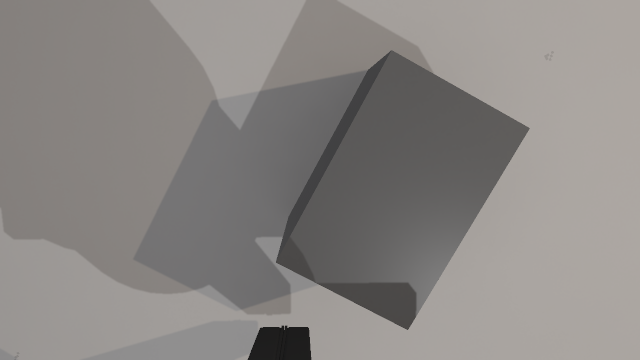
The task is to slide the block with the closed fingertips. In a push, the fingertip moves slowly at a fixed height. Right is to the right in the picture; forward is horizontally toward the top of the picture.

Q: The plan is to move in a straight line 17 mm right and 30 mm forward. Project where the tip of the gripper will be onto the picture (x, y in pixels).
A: (343, 240)

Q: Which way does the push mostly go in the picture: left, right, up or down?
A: up

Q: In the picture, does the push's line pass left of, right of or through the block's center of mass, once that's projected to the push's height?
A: Through it

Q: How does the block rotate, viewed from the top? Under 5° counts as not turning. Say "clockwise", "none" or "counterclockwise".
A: none
